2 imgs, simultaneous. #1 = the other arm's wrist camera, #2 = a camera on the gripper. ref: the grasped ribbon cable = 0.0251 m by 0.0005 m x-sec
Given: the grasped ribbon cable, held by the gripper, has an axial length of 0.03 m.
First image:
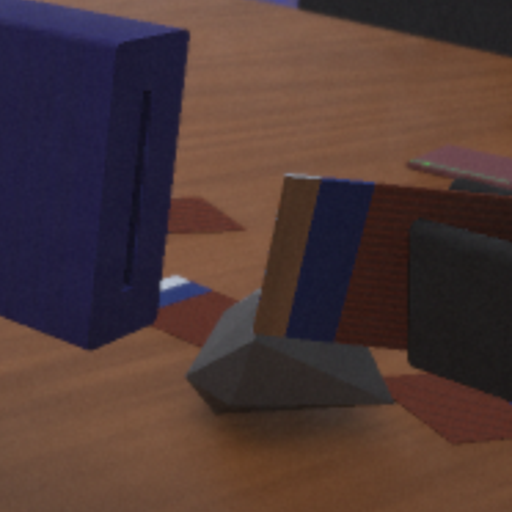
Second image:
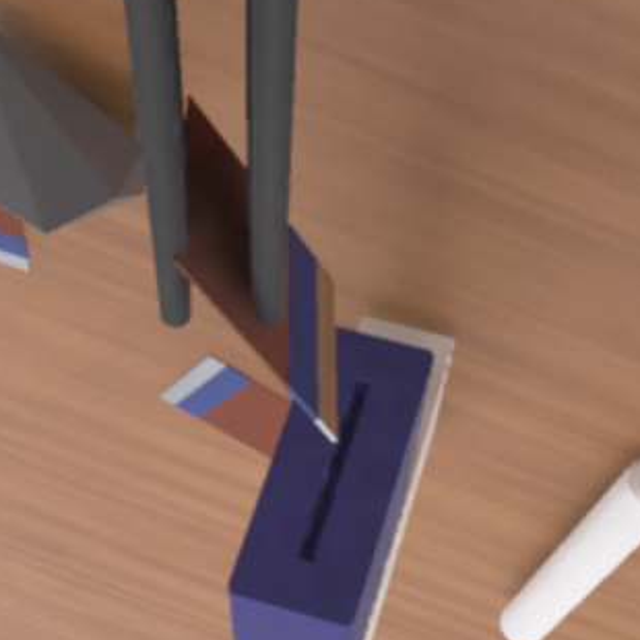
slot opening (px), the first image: (138, 192)
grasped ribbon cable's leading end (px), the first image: (267, 257)
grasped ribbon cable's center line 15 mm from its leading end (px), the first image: (396, 271)
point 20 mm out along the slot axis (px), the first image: (278, 233)
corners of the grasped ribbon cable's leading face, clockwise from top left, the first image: (284, 176), (284, 179), (252, 330), (252, 327)
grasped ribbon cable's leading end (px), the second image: (333, 357)
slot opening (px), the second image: (335, 466)
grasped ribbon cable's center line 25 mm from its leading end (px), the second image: (208, 205)
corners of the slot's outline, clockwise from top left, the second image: (356, 378), (370, 382), (312, 560), (297, 556)
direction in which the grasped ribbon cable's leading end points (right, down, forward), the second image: [0.53, 0.48, 0.69]
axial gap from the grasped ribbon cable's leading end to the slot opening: 18.0 mm
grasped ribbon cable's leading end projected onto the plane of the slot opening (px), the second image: (328, 434)
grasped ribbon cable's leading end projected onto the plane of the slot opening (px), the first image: (144, 219)
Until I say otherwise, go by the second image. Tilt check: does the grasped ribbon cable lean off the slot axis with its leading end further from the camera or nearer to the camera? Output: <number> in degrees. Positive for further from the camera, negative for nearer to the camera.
-9
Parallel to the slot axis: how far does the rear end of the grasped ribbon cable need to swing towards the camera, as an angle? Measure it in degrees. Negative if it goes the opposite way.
9
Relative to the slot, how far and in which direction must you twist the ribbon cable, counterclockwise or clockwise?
Twist it 20° clockwise.
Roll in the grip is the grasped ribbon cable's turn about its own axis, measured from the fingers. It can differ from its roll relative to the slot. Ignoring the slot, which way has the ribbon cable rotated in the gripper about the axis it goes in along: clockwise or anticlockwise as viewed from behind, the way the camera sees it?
clockwise
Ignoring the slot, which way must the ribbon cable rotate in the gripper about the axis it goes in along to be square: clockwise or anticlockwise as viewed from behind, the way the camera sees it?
anticlockwise
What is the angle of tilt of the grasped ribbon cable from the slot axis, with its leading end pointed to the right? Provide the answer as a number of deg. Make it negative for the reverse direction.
33
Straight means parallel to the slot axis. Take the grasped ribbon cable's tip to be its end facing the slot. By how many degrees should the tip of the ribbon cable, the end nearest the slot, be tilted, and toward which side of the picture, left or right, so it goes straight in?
33° to the left
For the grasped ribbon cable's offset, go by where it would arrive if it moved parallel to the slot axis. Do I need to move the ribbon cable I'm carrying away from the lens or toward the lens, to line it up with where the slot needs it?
I need to move it toward the lens.
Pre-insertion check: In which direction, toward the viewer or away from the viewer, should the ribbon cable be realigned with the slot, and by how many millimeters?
Toward the viewer, 4.5 mm
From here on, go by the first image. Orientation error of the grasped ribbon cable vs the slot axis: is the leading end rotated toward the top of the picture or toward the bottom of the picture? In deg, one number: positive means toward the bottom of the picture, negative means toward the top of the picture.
11
